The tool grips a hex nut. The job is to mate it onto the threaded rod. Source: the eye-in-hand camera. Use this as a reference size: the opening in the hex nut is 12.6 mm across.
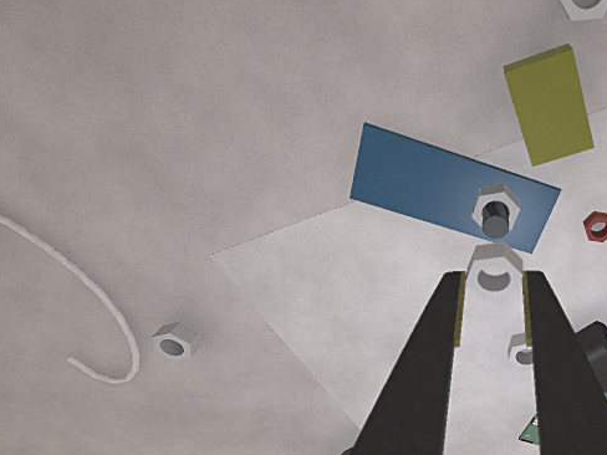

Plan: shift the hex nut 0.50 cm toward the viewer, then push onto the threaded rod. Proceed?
Not yet. Tilt the hex nut's rear end 4° toward the viewer, pivoting on its leading end. Then make that move, and push it straight on.
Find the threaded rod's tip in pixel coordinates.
(495, 227)
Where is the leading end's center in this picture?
(494, 262)
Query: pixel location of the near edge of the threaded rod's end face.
(495, 215)
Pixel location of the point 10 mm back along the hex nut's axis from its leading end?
(493, 278)
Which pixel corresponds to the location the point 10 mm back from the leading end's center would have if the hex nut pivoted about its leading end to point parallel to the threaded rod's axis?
(494, 277)
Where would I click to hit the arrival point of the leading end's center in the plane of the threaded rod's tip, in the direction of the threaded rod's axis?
(495, 237)
